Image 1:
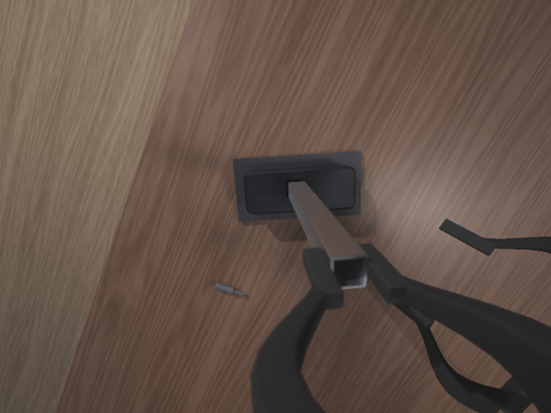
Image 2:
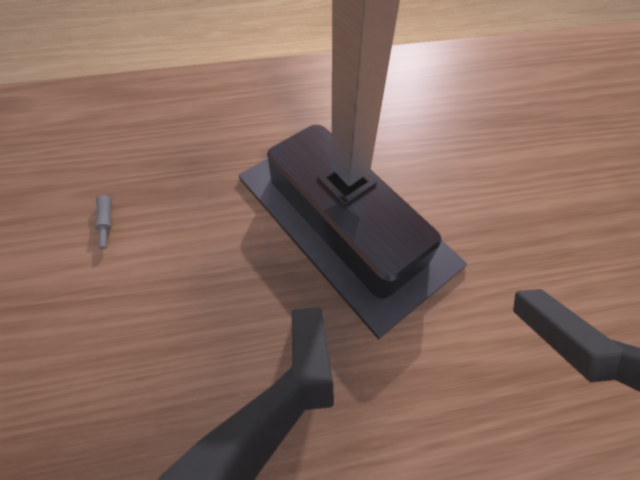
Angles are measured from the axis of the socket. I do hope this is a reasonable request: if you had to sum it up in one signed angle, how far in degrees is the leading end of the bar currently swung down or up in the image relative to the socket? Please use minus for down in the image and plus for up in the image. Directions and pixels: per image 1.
+6.0°
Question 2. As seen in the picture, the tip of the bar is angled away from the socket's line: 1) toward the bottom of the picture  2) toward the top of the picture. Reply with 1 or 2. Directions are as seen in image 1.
2
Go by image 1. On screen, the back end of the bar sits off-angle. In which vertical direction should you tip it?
Up
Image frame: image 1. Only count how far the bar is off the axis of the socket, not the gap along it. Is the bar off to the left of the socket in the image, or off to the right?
It's off to the right.
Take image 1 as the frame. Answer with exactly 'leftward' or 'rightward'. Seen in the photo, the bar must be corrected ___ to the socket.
leftward
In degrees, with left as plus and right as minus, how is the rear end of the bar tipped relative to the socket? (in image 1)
-4.7°
